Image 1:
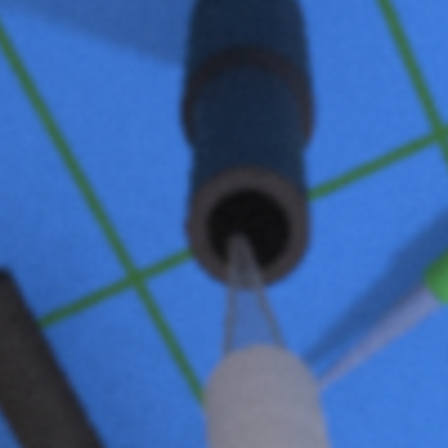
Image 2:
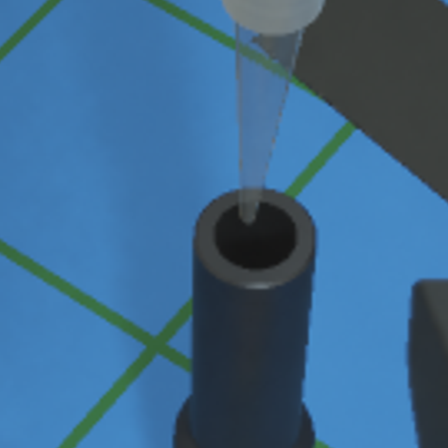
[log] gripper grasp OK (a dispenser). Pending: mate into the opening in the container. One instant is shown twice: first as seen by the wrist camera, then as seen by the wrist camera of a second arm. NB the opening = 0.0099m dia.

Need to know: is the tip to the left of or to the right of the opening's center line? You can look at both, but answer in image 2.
left
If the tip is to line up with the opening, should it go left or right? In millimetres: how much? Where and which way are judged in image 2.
right, 1.0 mm
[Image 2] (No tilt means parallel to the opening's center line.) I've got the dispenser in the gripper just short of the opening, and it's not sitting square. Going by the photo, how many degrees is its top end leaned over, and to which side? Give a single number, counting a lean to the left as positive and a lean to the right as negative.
-2°
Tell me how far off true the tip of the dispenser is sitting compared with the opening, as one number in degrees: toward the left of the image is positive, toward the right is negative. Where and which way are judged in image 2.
2°
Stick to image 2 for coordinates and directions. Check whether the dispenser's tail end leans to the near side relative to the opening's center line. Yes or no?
yes
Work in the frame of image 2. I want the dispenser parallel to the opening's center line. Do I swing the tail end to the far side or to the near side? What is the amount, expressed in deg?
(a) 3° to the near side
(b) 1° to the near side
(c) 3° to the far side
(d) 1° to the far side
c
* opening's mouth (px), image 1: (248, 230)
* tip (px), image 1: (238, 241)
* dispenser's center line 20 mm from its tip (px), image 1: (248, 308)
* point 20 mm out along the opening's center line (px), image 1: (248, 296)
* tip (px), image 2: (248, 218)
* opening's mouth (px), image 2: (255, 235)
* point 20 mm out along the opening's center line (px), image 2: (261, 131)
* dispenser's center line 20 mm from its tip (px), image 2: (258, 119)
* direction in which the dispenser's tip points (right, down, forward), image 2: [-0.01, 0.51, 0.86]
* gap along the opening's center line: 2.3 mm
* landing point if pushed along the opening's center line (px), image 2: (247, 229)
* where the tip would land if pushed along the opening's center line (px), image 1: (238, 234)
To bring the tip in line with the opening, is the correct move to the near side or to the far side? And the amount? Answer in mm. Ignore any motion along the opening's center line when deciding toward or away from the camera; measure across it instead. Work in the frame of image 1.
near side, 0.5 mm
